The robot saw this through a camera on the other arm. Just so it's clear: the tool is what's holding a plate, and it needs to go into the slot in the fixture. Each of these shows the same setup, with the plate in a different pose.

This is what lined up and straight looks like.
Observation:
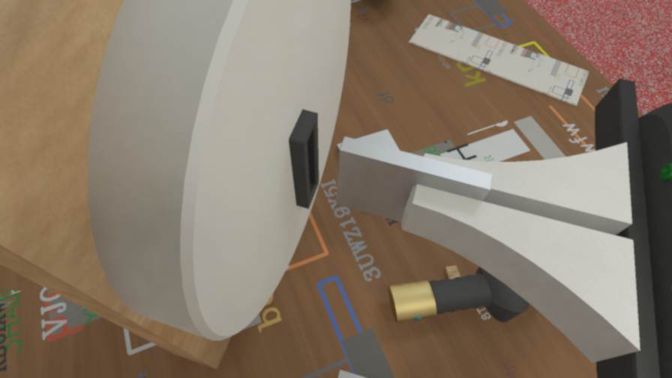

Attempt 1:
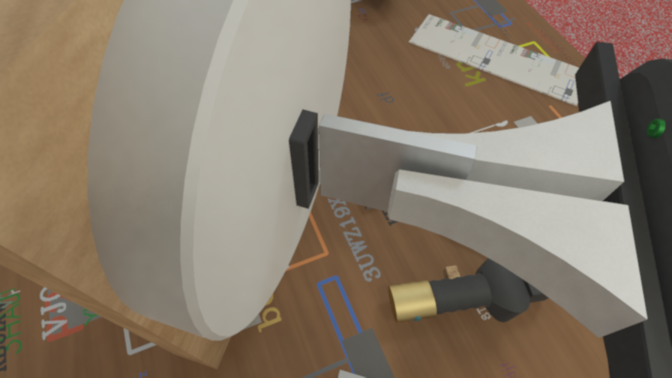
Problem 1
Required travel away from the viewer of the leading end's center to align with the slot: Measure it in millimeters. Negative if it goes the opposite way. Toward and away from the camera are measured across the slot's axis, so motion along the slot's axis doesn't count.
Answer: 4.4
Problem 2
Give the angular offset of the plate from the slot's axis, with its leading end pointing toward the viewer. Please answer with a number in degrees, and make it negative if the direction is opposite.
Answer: -2
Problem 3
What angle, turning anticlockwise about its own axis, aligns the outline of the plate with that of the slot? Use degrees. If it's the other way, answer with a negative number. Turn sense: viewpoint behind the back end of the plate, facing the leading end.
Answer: 7
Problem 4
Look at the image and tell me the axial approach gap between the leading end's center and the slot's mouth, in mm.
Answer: 3.1 mm

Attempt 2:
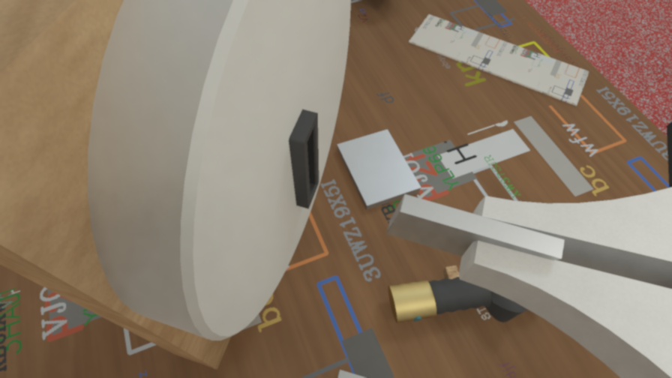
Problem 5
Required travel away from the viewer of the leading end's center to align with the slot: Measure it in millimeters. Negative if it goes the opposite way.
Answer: 3.7
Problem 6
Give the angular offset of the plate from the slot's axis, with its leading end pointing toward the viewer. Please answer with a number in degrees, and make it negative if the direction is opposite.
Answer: 2
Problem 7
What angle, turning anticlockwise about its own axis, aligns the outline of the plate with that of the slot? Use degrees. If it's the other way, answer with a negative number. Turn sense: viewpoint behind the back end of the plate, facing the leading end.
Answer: -14
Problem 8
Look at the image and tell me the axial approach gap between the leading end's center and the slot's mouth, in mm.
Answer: 29.7 mm

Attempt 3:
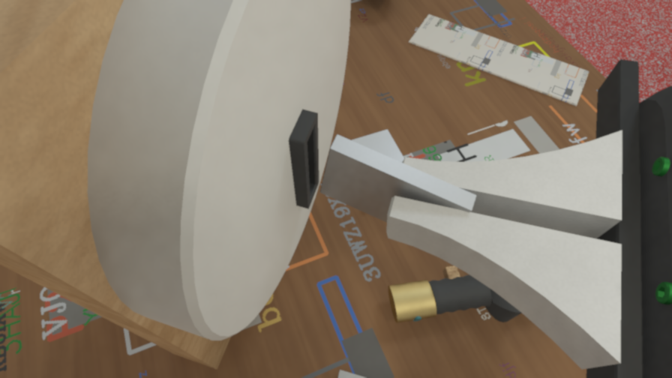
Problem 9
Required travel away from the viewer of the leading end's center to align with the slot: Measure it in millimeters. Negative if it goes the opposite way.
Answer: 1.9
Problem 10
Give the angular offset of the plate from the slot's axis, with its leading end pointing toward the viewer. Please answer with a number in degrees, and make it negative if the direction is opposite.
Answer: 4
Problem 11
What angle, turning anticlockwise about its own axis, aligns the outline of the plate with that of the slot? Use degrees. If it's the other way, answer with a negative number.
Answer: -5
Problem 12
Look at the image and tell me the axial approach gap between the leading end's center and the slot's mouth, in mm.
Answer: 5.1 mm

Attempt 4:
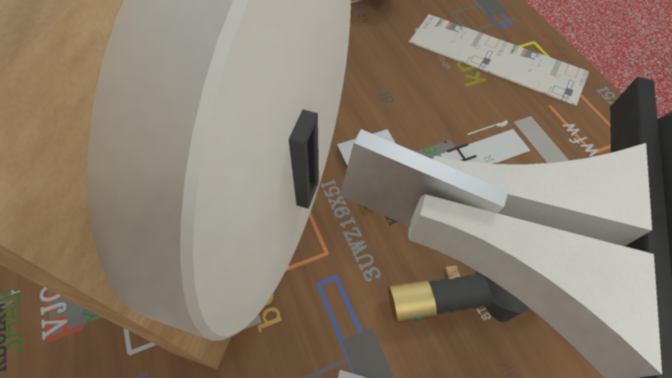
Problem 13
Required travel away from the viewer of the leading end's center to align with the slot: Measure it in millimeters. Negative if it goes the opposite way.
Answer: 5.0
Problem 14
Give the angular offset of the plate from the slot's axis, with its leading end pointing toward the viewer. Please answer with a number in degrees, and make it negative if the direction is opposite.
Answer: 2
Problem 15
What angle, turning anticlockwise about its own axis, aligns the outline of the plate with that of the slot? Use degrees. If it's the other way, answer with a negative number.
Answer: -1
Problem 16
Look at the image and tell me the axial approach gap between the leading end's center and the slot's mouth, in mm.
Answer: 12.1 mm
